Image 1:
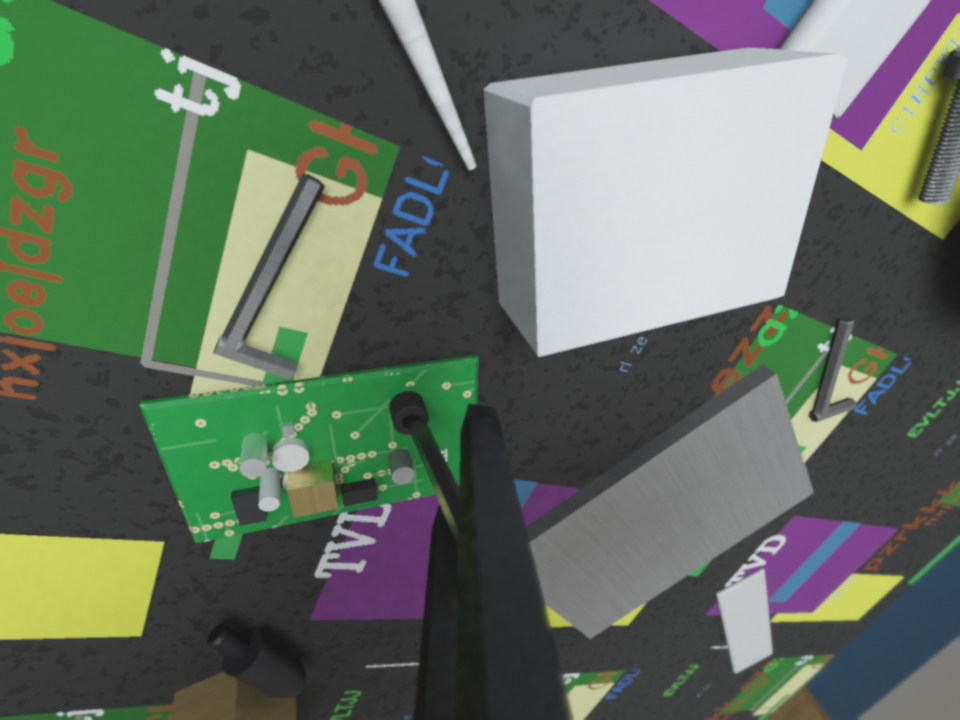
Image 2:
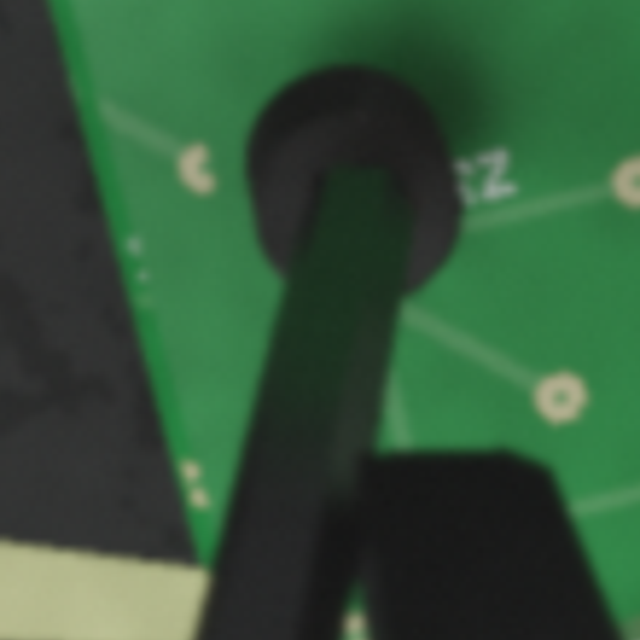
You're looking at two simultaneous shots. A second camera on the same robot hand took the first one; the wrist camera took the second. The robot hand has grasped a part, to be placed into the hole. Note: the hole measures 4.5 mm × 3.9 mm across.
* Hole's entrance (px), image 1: (411, 421)
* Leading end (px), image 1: (418, 427)
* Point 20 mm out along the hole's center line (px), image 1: (432, 491)
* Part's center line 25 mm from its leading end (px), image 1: (451, 500)
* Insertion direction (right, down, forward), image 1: [-0.29, -0.52, 0.80]
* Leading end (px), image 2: (359, 211)
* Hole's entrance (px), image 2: (359, 215)
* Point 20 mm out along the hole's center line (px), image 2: (426, 456)
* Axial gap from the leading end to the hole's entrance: 2.2 mm
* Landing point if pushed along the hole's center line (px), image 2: (353, 190)
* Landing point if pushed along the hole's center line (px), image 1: (416, 421)
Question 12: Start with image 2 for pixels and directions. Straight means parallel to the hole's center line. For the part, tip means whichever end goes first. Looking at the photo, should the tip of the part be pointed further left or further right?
It should be pointed further left.
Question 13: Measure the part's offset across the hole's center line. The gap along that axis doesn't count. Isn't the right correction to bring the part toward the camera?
No
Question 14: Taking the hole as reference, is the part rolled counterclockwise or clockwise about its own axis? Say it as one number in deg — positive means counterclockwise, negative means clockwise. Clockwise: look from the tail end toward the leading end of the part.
-13
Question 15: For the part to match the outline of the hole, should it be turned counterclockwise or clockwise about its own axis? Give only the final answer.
Counterclockwise
